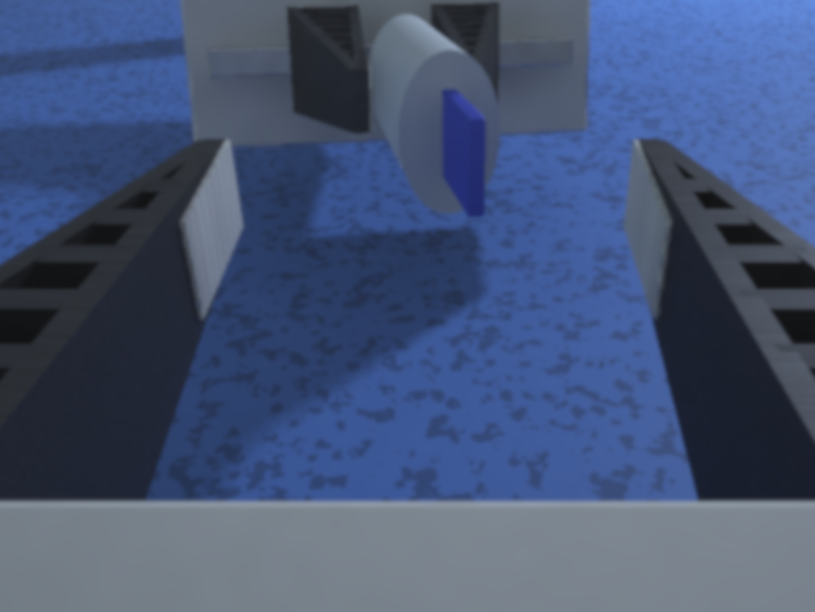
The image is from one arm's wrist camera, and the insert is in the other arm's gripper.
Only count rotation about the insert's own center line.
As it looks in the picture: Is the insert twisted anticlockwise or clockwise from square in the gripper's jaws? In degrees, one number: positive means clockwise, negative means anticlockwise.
0
